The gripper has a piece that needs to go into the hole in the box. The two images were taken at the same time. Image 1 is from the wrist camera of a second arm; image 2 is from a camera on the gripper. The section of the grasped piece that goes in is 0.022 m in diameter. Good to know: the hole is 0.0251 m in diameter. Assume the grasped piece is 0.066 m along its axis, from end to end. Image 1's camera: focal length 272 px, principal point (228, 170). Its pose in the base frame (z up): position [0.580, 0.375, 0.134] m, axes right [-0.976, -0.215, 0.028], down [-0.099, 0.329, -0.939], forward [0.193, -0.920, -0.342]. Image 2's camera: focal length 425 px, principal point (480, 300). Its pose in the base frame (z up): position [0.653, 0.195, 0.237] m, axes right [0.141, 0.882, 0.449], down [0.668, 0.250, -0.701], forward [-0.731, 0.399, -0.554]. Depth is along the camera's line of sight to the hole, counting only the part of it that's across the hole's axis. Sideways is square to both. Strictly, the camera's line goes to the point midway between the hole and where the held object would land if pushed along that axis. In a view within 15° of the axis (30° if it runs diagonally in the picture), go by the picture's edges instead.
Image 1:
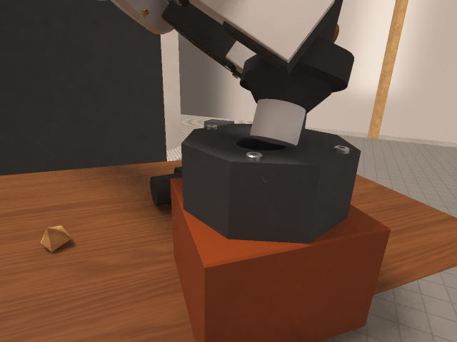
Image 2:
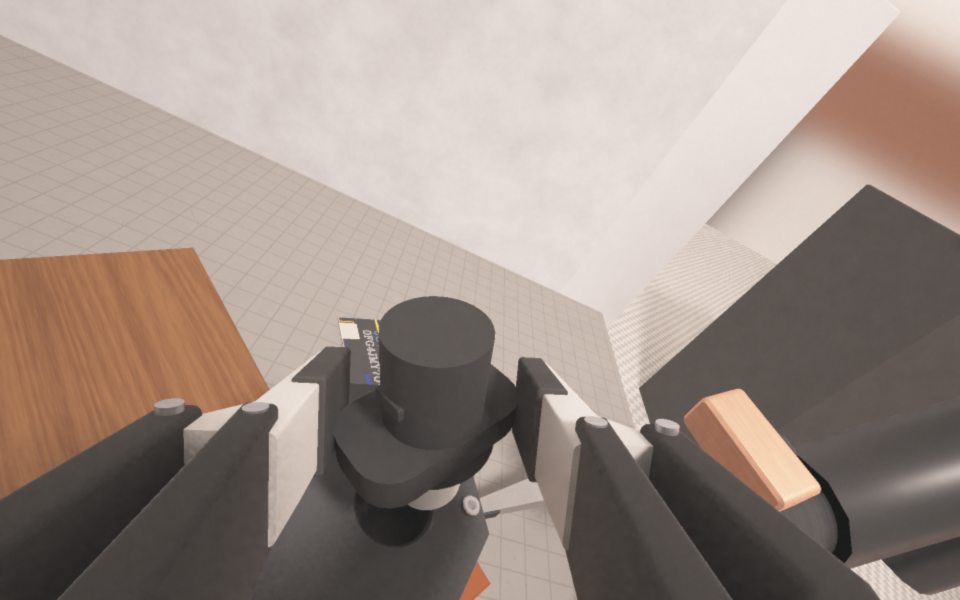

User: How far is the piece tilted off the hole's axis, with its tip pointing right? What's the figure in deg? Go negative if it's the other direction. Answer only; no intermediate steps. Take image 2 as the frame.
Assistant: 20.1
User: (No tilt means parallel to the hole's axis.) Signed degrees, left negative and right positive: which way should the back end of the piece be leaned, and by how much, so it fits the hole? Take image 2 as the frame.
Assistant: +20.1°
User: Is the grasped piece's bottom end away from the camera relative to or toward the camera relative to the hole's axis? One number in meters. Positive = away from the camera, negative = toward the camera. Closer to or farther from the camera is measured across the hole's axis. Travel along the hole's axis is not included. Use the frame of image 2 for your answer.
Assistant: 0.0113
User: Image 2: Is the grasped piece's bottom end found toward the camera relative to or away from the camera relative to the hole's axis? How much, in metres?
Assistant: Away, 0.0113 m
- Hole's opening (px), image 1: (260, 143)
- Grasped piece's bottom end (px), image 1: (272, 141)
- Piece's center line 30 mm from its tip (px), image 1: (288, 76)
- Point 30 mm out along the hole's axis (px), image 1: (265, 80)
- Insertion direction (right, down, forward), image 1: [-0.03, 0.94, 0.34]
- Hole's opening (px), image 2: (395, 502)
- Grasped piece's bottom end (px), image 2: (427, 480)
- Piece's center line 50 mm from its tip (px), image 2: (434, 372)
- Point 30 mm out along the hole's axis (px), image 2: (430, 457)
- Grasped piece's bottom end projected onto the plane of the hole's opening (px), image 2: (423, 485)
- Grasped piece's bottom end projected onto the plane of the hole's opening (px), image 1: (272, 149)
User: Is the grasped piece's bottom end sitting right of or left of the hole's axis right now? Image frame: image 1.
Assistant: Right
